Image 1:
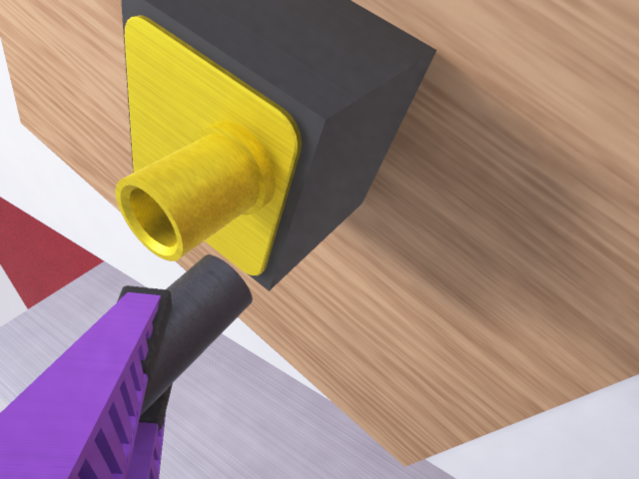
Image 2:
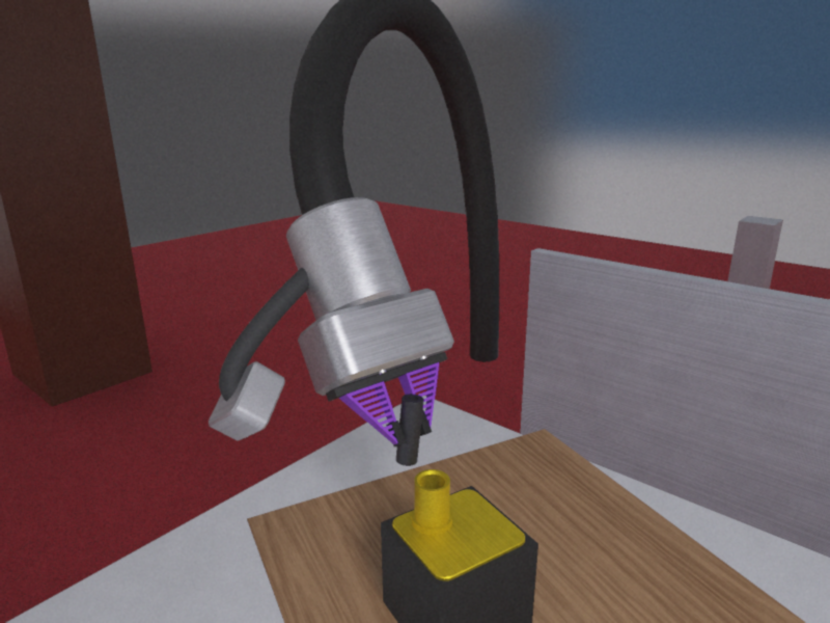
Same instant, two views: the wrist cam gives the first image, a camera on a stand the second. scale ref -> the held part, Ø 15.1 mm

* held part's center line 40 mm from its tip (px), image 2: (412, 407)
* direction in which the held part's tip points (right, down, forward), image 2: [-0.10, 0.96, 0.28]

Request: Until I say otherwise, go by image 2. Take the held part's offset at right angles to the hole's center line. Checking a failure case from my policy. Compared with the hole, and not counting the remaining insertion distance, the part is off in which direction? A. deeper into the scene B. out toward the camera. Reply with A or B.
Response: A

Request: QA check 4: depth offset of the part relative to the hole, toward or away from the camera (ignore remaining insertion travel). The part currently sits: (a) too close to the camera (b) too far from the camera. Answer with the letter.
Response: b
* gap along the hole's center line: 1 mm
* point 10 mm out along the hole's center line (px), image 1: (113, 242)
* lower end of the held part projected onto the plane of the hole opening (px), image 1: (230, 277)

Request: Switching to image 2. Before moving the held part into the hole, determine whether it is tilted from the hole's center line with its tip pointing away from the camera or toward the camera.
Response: toward

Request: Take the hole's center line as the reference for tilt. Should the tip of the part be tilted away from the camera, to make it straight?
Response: Yes

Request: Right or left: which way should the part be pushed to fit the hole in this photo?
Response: It should be pushed to the right.
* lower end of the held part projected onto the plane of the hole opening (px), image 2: (406, 461)
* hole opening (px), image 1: (148, 221)
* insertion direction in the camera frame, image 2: [0.01, 0.94, 0.34]
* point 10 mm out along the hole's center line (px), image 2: (432, 466)
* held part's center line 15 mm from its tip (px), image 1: (176, 327)
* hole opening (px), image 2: (432, 479)
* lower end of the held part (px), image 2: (406, 460)

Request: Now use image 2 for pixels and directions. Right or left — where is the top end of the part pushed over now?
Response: It is pushed over to the right.

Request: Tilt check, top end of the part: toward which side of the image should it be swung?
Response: Left
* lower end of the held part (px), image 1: (227, 280)

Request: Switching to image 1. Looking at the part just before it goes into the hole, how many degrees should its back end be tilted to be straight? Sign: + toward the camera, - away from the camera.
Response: +6°

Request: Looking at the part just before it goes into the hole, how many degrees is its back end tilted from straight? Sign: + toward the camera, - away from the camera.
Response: -6°
